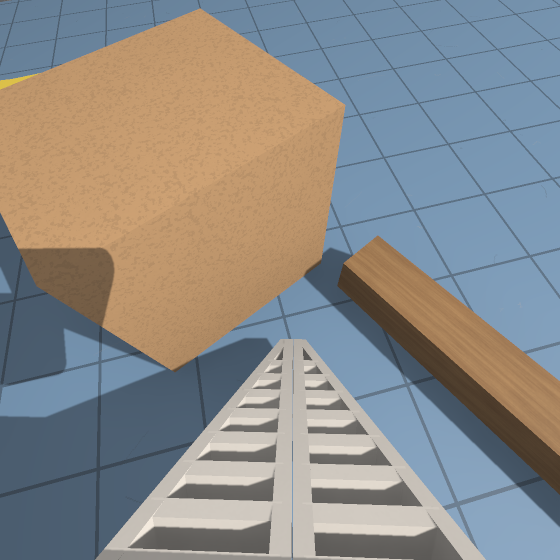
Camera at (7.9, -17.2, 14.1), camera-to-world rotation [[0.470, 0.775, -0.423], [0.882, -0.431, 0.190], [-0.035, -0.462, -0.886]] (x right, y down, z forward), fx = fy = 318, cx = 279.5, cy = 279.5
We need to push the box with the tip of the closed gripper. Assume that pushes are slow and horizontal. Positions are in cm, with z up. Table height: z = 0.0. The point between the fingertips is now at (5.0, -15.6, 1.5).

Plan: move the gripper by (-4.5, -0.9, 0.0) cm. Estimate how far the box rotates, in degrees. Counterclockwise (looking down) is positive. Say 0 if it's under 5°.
0
